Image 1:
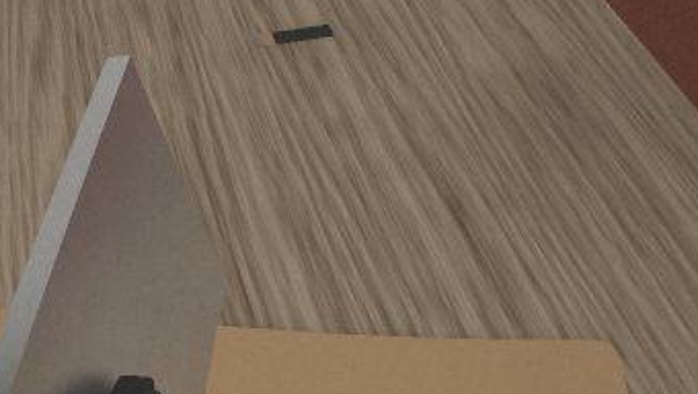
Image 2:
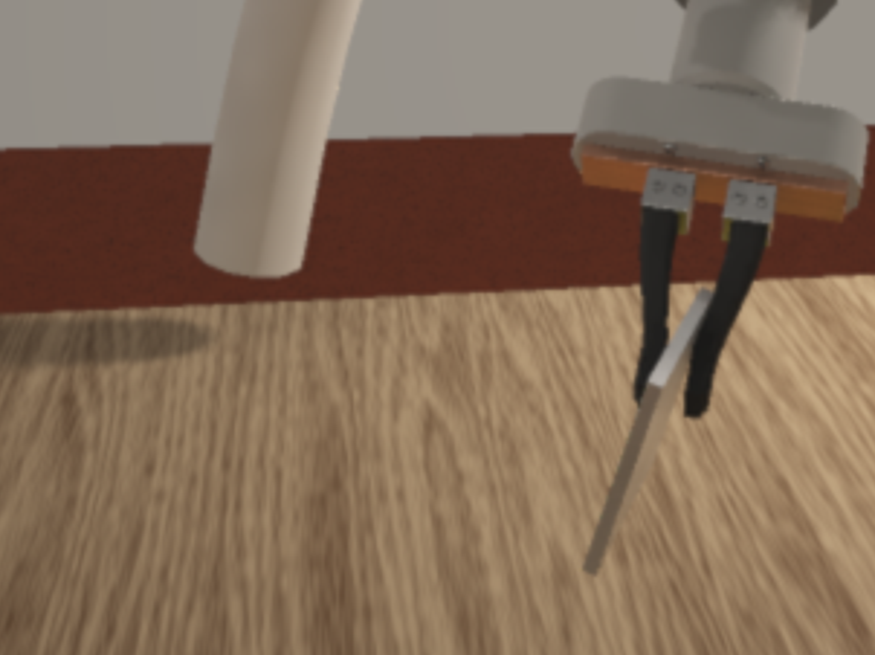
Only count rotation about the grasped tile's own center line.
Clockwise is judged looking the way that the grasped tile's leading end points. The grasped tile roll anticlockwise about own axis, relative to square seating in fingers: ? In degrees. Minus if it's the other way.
12
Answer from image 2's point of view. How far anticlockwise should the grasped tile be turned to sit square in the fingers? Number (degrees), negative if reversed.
12
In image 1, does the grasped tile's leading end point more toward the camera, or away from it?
Away
